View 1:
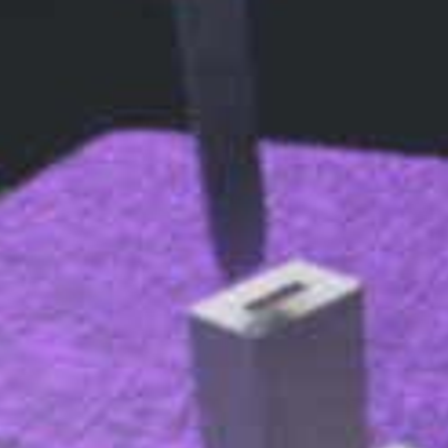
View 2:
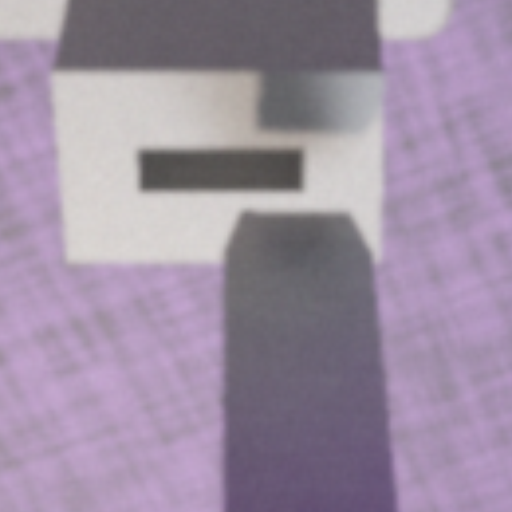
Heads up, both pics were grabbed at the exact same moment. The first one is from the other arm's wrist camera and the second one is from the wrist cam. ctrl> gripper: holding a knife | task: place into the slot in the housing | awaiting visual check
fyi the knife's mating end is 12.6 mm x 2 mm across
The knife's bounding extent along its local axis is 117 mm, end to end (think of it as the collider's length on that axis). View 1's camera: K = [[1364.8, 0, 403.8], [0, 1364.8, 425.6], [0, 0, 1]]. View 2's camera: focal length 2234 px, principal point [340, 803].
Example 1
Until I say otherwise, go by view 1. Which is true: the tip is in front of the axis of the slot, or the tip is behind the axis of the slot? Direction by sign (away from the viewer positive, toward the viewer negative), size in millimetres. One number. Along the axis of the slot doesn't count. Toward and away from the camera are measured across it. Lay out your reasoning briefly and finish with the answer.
View 1: tip at [243, 275], slot at [276, 296]
View 2: tip at [295, 215], slot at [220, 170]
Let g be the gap along the axis, d the offset away from view 1's camera, and s the offset to the right in view 1
s ≈ -5.6 mm
In view 1 it looks 4.2 mm out along the axis: 0.9 g + 0.43 d + 0.01 s = 4.2
In view 2 it looks 6.6 mm across the axis (right is positive): -0.6 d - 0.8 s = 6.6
Solving: g = 6.4 mm, d = -3.5 mm
So: -3.5
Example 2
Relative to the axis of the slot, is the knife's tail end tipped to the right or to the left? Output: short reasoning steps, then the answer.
Tip at [243, 275]
30 mm back along its center line: [223, 113]
If it were straight, that would be at [229, 112]
The difference has a component of 6.0 px to the left
At about 5.97 px/mm, that's 6.0 / 5.97 = 1.0 mm
Its tail end leans asin(1.0 / 30) = 2° that way, so its tip points to the right
So: left
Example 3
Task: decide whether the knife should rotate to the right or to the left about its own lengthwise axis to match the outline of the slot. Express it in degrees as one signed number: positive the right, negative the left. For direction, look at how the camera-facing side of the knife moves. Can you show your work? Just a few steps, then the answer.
Across its tip, its midline runs from [224, 284] to [263, 266]
Matched to the slot, that would run from [224, 284] to [262, 266]
So it's rolled about 1° to the left
So: 1
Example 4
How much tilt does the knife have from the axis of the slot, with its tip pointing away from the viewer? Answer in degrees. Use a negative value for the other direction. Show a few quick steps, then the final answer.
Tip at [243, 275]
30 mm back along its center line: [223, 113]
If it were straight, that would be at [229, 112]
The difference has a component of 0.4 px toward the viewer
At about 1.85 px/mm, that's 0.4 / 1.85 = 0.2 mm
Its tail end leans asin(0.2 / 30) = 0° that way
So: 0
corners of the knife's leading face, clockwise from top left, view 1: [222, 283], [261, 265], [264, 267], [226, 285]
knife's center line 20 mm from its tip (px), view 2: [301, 339]
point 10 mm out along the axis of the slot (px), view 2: [217, 224]
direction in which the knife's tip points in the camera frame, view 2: [-0.04, -0.69, 0.73]
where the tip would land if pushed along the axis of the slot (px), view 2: [295, 181]
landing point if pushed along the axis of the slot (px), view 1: [246, 307]
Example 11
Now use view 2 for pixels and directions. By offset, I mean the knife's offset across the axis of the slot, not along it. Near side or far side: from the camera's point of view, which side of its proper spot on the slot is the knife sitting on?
Far side
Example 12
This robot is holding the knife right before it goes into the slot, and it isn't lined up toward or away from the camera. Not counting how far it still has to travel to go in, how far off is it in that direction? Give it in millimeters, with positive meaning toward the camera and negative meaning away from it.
-0.7 mm
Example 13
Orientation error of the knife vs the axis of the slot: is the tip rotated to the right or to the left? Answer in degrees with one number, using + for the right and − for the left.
-2
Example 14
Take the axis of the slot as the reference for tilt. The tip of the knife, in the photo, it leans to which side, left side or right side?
left
